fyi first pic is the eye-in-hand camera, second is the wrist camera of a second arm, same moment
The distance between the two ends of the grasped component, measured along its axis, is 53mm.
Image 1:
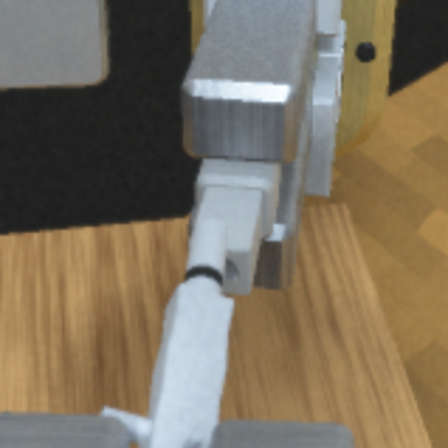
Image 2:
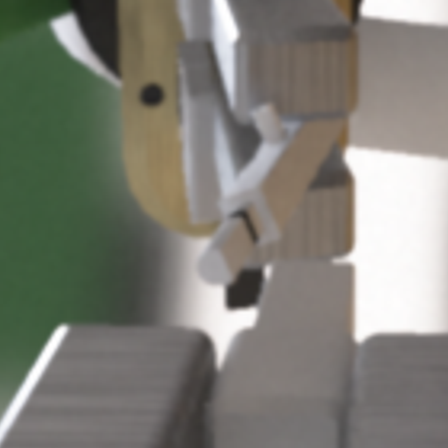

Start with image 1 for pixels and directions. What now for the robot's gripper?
Swing the grasped component's back end 4° left and 5° toward the camera, pivoting on its tip. Twist it 23° counterclockwise, as seen from its back end. Move the grasped component 2.3 mm right and 10.6 mm away from the camera. Then push it straight in.

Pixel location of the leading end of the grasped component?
(211, 230)

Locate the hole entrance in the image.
(219, 271)

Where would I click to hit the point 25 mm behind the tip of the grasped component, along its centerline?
(184, 404)

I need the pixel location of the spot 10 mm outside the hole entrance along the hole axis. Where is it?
(206, 324)

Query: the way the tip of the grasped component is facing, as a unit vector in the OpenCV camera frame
[0.01, -0.59, 0.81]

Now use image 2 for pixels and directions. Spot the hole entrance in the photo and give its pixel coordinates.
(314, 296)

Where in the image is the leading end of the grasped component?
(216, 268)

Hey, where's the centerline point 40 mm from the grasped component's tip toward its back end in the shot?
(306, 135)

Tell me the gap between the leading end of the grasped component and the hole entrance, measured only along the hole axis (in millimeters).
4.8 mm

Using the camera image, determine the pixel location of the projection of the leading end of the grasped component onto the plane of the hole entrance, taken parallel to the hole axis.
(205, 293)

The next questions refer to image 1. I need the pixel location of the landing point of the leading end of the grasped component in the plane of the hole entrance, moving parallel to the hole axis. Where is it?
(217, 207)

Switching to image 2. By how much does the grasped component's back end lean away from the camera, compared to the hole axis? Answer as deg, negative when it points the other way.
1

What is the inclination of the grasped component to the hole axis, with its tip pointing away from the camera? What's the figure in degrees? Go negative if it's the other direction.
-1

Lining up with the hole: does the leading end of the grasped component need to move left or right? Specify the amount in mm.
right, 10.4 mm

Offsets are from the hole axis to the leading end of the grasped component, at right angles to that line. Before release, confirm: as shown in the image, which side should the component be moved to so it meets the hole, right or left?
Right
